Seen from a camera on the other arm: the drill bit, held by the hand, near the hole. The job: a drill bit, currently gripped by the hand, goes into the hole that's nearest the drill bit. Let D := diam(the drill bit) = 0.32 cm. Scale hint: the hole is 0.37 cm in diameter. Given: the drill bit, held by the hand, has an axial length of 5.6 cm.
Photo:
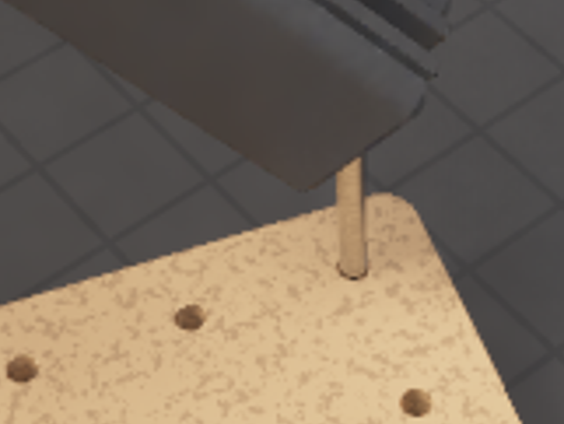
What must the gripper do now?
It's lined up and straight, so slide it straight in.
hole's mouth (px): (353, 266)
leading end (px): (353, 267)
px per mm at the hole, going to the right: 8.6
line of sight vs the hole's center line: 36 deg
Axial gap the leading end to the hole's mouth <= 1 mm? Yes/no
yes
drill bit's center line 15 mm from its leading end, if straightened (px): (351, 185)
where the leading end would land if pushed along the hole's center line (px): (353, 267)
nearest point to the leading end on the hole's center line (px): (353, 265)
